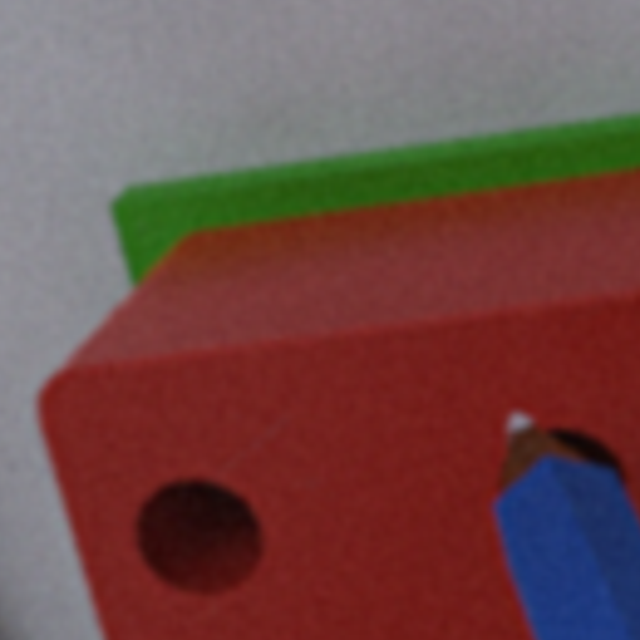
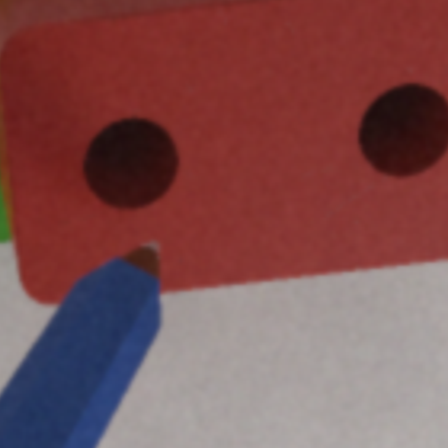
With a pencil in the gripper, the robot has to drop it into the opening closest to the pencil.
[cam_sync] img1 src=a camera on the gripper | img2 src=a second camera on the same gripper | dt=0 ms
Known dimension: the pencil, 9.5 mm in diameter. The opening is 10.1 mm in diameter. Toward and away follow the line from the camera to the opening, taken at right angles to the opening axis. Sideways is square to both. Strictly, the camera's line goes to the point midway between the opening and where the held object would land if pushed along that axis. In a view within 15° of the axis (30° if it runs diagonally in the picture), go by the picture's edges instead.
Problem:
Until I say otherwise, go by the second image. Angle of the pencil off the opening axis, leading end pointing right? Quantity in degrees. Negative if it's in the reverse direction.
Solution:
17
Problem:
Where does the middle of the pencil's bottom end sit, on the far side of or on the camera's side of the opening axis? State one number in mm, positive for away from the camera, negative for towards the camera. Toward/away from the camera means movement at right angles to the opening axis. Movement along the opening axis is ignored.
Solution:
7.9
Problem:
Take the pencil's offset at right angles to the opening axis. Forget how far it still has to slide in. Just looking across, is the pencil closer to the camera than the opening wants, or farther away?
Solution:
farther away
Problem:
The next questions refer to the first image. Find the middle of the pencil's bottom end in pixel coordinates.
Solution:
(517, 419)
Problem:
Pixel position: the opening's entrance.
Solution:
(563, 488)
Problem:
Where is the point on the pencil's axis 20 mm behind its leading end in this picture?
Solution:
(567, 532)
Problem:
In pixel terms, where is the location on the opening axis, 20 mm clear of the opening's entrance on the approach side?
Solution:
(523, 613)
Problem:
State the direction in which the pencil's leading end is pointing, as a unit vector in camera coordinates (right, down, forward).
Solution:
[-0.32, -0.30, 0.90]
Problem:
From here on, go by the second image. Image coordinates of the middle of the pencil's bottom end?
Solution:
(153, 245)
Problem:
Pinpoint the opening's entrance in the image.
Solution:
(131, 164)
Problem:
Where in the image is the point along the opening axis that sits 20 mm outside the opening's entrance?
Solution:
(156, 225)
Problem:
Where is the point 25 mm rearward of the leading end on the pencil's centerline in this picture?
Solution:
(103, 329)
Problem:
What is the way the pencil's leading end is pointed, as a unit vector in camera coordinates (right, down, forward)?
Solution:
[0.31, -0.43, 0.85]
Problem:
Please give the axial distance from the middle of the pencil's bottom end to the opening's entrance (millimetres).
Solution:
4.1
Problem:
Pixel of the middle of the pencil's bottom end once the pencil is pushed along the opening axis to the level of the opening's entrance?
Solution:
(148, 232)
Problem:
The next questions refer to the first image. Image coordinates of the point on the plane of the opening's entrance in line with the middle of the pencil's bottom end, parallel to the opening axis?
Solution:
(525, 398)
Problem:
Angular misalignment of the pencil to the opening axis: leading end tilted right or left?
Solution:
Left
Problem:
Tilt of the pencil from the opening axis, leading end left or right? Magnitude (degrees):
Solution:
17 degrees left
